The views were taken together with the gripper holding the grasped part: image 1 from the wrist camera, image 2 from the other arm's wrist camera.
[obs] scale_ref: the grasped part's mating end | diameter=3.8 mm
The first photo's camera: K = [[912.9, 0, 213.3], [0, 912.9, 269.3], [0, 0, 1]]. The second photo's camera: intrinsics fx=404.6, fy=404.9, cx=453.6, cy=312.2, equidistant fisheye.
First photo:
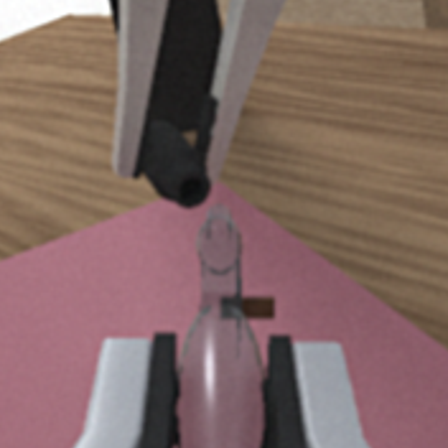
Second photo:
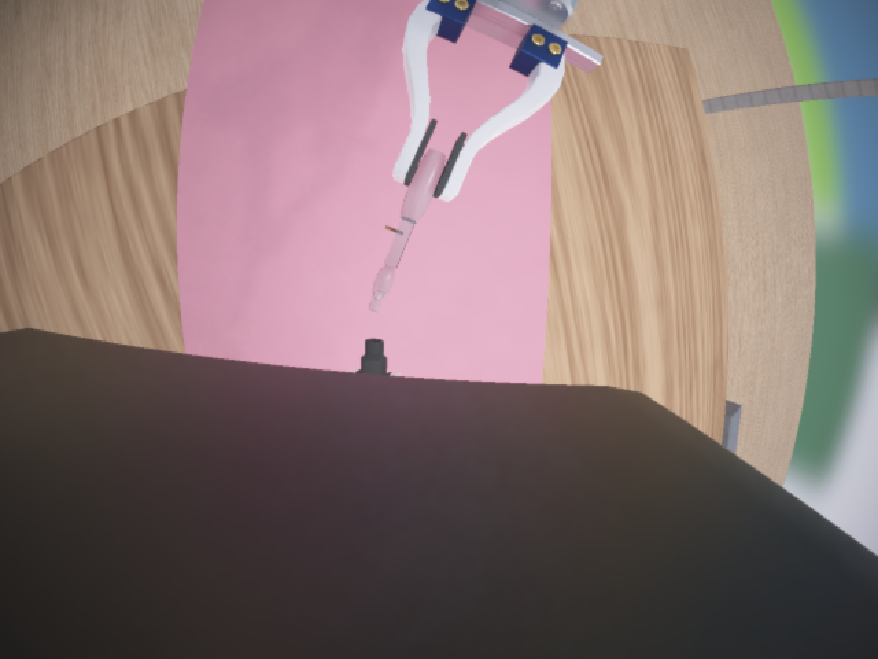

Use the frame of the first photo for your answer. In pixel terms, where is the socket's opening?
(191, 189)
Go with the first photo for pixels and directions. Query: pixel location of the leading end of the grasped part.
(219, 214)
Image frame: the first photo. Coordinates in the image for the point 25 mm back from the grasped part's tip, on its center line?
(219, 286)
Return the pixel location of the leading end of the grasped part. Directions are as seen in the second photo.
(372, 310)
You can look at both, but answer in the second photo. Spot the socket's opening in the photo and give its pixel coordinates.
(374, 340)
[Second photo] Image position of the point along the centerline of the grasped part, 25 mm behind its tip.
(397, 248)
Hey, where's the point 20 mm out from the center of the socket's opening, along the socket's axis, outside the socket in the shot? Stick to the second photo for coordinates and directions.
(376, 287)
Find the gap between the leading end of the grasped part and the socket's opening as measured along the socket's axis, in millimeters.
11.3 mm
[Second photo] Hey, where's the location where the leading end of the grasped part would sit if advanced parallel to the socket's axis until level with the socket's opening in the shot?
(371, 339)
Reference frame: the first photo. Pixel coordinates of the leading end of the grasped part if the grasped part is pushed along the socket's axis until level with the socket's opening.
(197, 189)
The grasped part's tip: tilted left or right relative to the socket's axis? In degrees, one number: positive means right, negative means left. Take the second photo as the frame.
-19
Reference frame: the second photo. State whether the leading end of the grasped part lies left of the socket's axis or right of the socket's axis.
left
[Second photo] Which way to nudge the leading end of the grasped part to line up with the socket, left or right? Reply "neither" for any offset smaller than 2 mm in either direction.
neither
